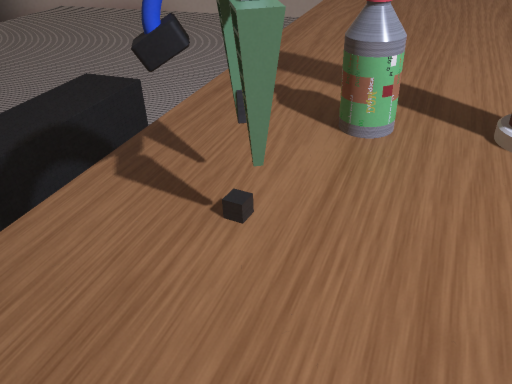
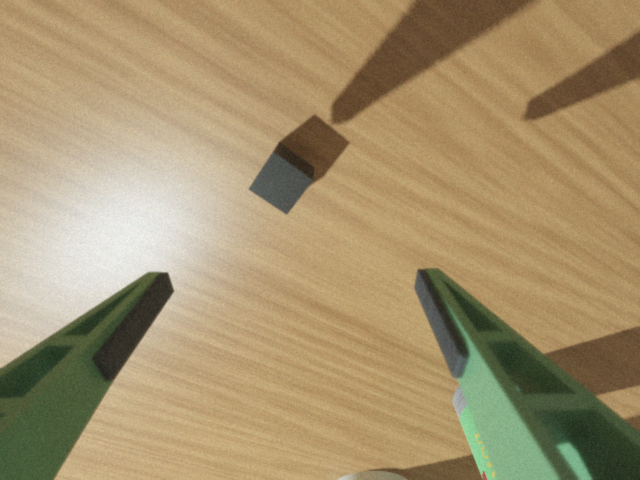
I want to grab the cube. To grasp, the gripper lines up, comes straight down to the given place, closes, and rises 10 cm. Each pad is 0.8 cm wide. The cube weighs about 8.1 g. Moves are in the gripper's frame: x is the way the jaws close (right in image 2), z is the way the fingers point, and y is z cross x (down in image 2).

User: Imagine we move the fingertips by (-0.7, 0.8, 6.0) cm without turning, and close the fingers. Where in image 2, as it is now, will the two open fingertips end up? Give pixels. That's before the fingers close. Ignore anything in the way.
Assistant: (215, 222) and (366, 220)

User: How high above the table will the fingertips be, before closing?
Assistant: 1.0 cm

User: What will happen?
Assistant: The fingers miss it, and close on air.
